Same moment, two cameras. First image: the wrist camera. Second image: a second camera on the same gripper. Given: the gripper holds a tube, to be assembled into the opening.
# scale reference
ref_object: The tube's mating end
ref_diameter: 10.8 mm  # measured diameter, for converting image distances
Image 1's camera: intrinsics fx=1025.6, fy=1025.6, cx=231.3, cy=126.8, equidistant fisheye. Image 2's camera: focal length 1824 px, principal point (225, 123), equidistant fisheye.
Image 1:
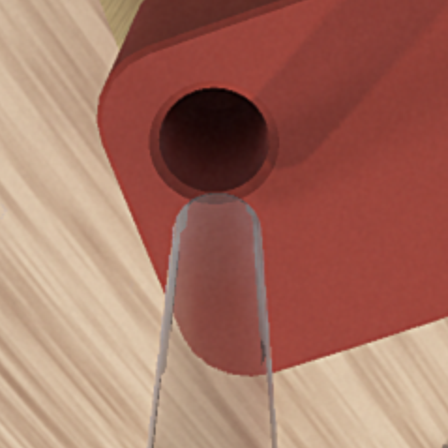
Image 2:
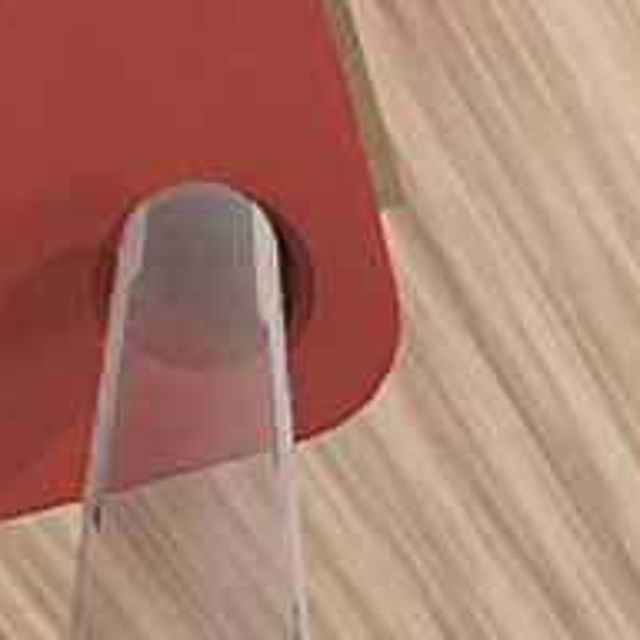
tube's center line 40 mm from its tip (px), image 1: (213, 409)
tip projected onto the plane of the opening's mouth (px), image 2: (199, 196)
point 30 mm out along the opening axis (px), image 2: (199, 483)
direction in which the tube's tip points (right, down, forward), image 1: [0.00, -0.30, 0.95]
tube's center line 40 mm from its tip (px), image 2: (189, 554)
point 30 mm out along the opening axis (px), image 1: (210, 235)
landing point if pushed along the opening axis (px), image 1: (218, 197)
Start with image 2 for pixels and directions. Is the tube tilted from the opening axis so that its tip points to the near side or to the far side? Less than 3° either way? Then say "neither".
neither
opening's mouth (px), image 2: (202, 291)
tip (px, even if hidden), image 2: (198, 251)
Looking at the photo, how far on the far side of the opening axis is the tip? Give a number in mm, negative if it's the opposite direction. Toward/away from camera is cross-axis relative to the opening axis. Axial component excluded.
-7.6
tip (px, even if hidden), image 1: (217, 230)
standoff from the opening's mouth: 11.1 mm
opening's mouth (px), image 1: (213, 143)
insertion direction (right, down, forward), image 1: [0.00, -0.30, 0.95]
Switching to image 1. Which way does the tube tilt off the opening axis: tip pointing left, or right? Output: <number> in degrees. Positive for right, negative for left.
0.0
